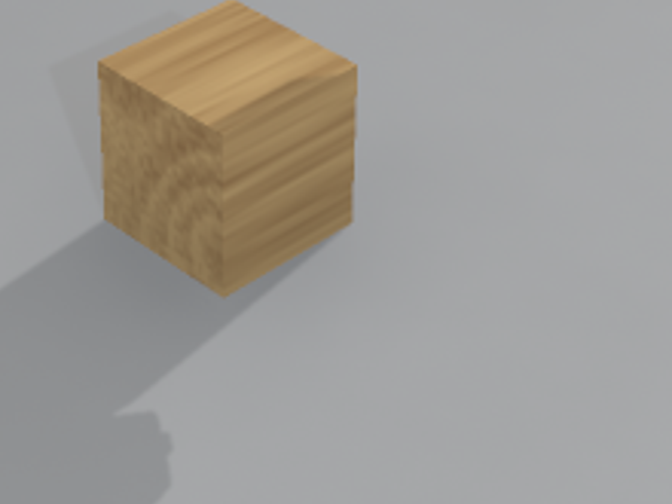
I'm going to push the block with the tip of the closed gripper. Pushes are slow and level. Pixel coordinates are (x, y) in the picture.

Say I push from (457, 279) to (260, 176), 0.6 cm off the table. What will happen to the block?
It slides, and turns counterclockwise by about 55° (seen from above).
